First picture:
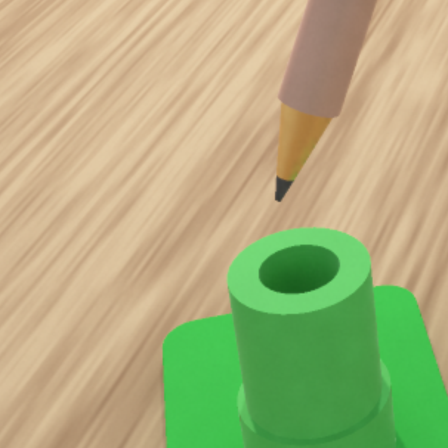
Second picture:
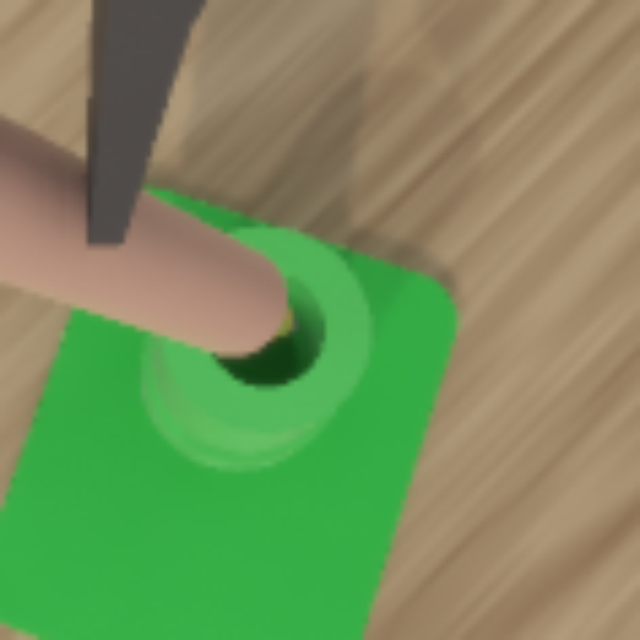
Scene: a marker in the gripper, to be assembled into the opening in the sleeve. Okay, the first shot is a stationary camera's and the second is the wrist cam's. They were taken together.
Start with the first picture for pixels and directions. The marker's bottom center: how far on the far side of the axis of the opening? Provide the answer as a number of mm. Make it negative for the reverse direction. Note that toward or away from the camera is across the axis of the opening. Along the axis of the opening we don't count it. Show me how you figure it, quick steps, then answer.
Bottom at [278, 200], opening at [299, 268]
Gap along the axis ≈ 17.9 mm
Pushed straight in, it lands at [286, 265]
Its miss has a component of 4.8 px to the far side
Scale that way ≈ 2.6 px/mm
Offset = 4.8 / 2.6 = 1.8 mm
=> 1.8

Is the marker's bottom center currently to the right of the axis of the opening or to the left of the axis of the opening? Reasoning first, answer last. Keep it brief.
Bottom at [278, 200], opening at [299, 268]
Gap along the axis ≈ 17.9 mm
Pushed straight in, it lands at [286, 265]
Its miss has a component of 12.3 px left
Scale that way ≈ 4.48 px/mm
Offset = 12.3 / 4.48 = 2.7 mm
=> Left

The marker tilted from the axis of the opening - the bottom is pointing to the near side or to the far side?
Near side

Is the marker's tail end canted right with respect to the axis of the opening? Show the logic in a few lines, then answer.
Bottom at [278, 200]
30 mm back along its center line: [318, 75]
If it were straight, that would be at [262, 81]
The difference has a component of 56.4 px right
At about 4.72 px/mm, that's 56.4 / 4.72 = 11.9 mm
Its tail end leans asin(11.9 / 30) = 23° that way, so its bottom points left
=> Yes
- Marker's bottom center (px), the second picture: [292, 326]
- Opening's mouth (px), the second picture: [265, 328]
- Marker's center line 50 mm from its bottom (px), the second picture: [148, 264]
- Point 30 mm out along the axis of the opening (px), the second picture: [288, 291]
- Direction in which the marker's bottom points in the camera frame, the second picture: [0.49, 0.17, 0.85]
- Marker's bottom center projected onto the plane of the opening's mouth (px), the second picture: [277, 345]

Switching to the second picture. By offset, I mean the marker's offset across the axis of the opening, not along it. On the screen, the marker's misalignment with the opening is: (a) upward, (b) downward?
(b) downward

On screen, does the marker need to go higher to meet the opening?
Yes
